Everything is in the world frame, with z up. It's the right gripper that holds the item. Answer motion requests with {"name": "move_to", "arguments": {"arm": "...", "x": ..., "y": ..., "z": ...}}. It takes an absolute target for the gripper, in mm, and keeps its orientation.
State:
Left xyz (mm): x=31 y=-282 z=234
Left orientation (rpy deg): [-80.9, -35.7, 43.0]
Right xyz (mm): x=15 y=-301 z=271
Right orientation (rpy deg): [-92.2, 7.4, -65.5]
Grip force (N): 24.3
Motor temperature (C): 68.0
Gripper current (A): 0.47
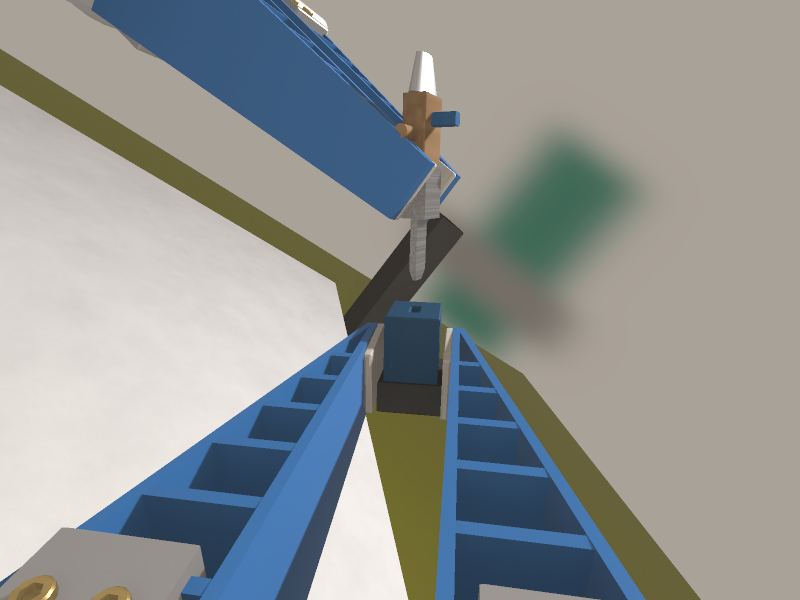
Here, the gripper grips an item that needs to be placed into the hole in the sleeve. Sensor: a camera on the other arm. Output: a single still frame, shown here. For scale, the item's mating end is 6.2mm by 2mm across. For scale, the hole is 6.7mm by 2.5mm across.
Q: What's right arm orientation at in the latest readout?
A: [-92.2, 7.4, -65.5]
